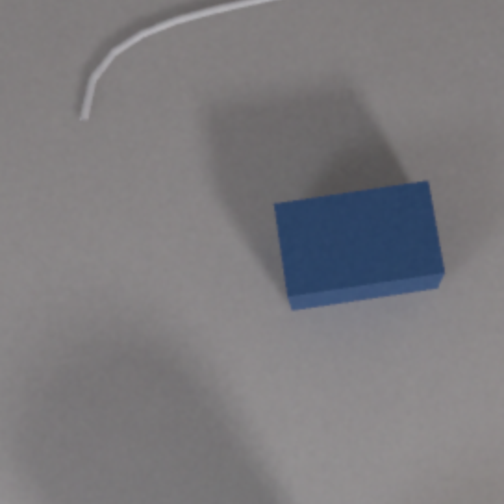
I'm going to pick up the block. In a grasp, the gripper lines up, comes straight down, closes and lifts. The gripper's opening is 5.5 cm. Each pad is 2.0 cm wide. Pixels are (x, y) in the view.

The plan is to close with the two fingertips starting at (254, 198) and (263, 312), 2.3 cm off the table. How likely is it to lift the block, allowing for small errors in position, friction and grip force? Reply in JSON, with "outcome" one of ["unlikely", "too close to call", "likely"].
{"outcome": "unlikely"}
